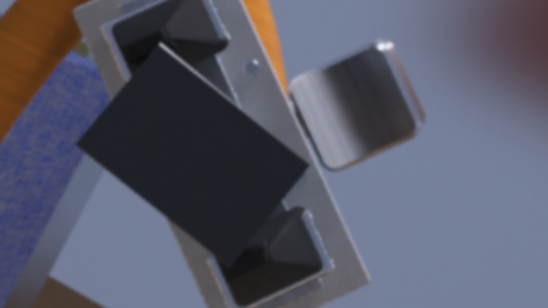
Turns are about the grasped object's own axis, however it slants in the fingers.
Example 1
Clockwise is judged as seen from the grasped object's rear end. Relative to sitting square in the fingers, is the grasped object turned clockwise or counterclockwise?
clockwise
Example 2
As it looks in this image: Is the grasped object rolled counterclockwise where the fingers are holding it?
yes
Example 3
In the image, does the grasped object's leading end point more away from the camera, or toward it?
toward
